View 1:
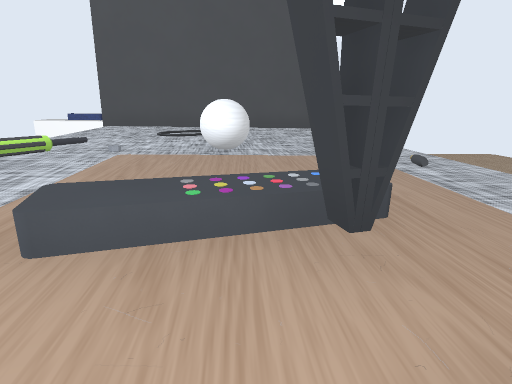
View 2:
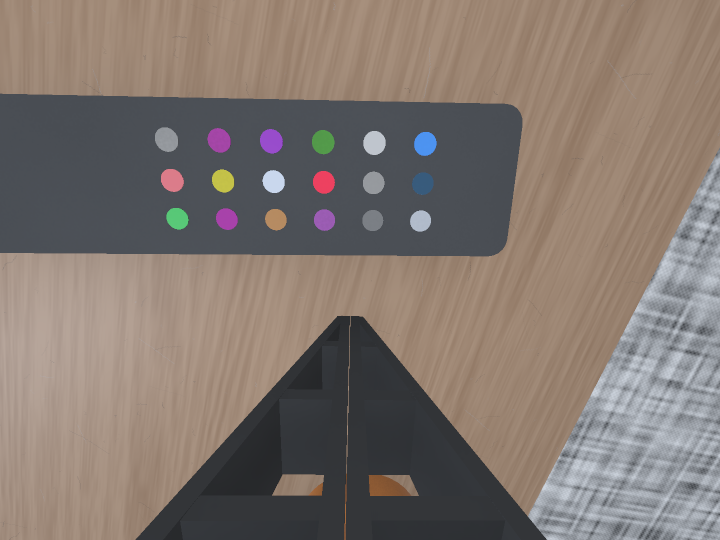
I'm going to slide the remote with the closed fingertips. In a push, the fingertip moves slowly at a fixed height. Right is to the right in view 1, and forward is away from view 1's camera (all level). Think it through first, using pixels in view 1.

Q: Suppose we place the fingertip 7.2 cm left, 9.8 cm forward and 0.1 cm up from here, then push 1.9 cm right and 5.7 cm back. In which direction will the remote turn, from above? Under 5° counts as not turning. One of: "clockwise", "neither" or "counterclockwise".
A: Center of mass: (228, 201)
Path: (207, 170) to (227, 191)
The line of the push goes through the center of mass.
That leaves almost no lever to turn it.
Answer: neither
